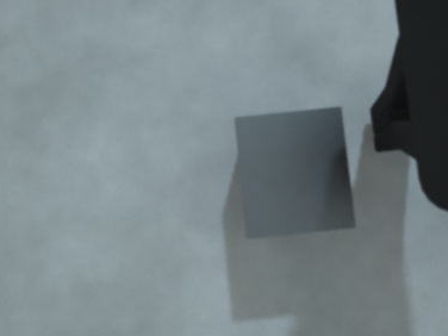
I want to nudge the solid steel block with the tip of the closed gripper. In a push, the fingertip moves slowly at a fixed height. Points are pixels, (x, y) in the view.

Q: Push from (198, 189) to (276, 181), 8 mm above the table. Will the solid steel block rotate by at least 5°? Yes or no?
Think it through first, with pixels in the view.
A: In the view, it goes mostly right.
The center of mass is at (292, 176).
The push's line passes through the center of mass.
Pushing right, through the center of mass, slides it with almost no turn.
Answer: No
